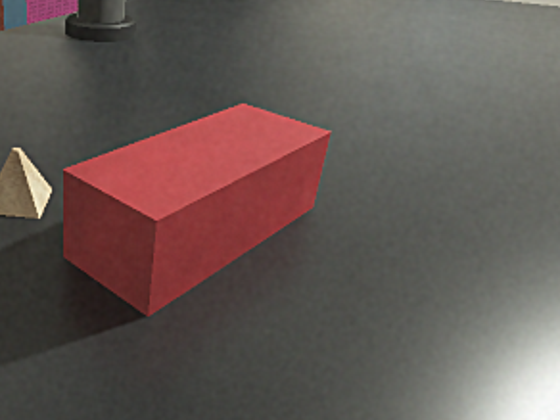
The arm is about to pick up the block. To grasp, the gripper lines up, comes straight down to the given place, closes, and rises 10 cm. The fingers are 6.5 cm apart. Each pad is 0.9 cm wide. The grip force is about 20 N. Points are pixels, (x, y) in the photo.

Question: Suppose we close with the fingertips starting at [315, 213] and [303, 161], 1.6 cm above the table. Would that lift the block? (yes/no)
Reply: no
